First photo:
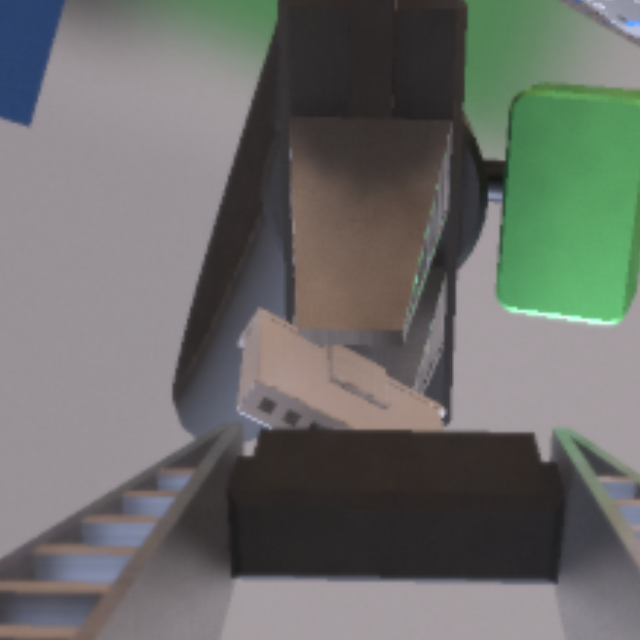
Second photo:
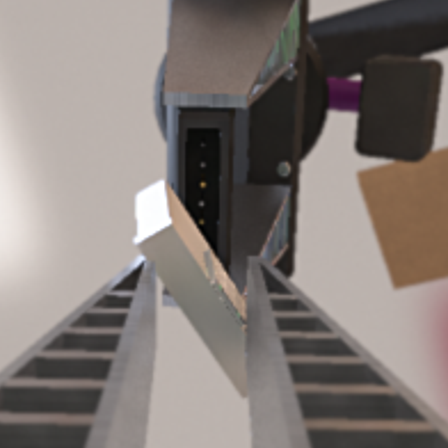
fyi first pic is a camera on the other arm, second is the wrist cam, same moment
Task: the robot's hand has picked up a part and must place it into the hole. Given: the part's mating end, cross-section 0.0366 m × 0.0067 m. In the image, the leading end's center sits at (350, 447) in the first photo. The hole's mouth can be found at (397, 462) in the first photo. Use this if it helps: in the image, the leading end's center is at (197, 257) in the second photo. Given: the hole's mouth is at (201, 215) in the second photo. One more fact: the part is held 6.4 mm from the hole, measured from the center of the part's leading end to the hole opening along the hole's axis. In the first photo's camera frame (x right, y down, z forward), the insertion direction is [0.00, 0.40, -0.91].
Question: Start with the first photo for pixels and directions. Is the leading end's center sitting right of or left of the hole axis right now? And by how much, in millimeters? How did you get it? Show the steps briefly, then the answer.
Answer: Leading end at (350, 447), hole at (397, 462)
Gap along the axis ≈ 6.4 mm
Pushed straight in, it lands at (348, 465)
Its miss has a component of 48.7 px left
Scale that way ≈ 6.67 px/mm
Offset = 48.7 / 6.67 = 7.3 mm
So: left, 7.3 mm
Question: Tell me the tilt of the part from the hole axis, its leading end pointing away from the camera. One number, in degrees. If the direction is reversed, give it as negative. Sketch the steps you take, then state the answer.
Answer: Leading end at (350, 447)
20 mm back along its center line: (345, 388)
If it were straight, that would be at (356, 398)
The difference has a component of 9.6 px toward the camera
At about 5.35 px/mm, that's 9.6 / 5.35 = 1.8 mm
Its tail end leans asin(1.8 / 20) = 5° that way, so its leading end points away from the camera
So: 5
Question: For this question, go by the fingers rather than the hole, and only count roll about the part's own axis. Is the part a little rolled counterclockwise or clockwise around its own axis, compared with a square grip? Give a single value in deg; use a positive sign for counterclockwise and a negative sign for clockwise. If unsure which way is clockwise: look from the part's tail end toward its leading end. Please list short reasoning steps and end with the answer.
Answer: Across its leading end, its midline runs from (246, 395) to (446, 496)
Square in the fingers, that would run from (231, 450) to (466, 445)
So it's rolled about 31° counterclockwise
So: 31
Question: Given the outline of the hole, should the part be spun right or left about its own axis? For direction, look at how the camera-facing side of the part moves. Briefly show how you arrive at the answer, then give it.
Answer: Across its leading end, its midline runs from (246, 395) to (446, 496)
Matched to the hole, that would run from (231, 450) to (466, 444)
So it's rolled about 32° right
So: left
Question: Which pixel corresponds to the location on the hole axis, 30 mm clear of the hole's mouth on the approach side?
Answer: (398, 387)
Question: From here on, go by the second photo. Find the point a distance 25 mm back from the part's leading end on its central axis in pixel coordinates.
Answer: (208, 314)
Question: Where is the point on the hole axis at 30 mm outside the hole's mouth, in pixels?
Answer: (200, 262)
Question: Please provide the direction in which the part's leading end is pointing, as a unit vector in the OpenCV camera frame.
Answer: [-0.08, -0.41, 0.91]
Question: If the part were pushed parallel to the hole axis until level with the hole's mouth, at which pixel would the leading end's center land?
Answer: (197, 247)
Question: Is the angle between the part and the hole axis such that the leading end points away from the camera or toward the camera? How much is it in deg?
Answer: toward, 5°
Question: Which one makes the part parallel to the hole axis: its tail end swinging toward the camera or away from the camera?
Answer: toward
